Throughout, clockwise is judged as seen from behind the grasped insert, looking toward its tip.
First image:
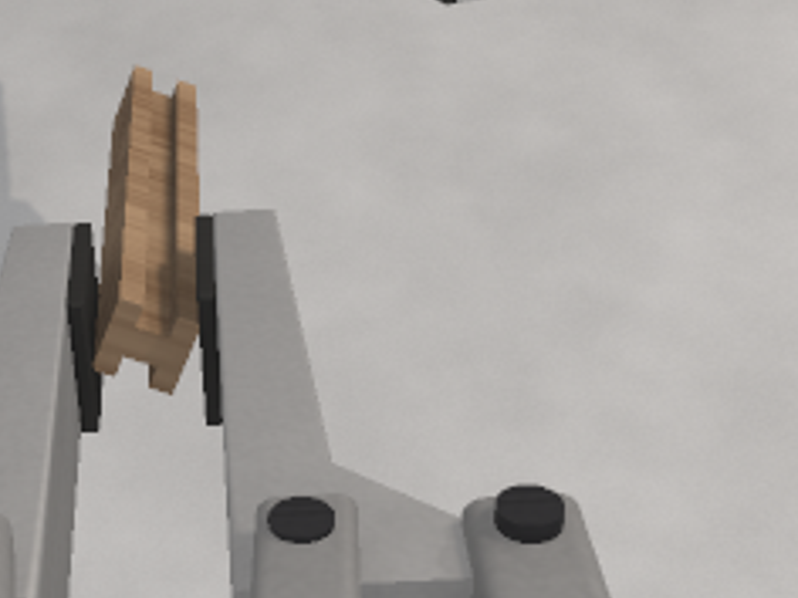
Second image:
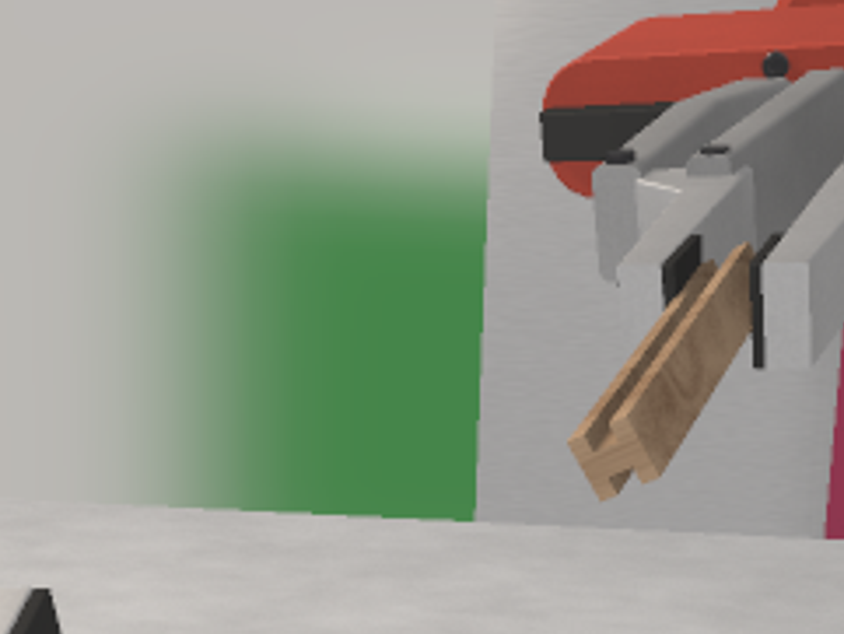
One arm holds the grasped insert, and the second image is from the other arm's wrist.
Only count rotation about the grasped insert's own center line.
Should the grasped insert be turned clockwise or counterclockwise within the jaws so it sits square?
Counterclockwise
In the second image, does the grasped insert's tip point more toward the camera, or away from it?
Toward
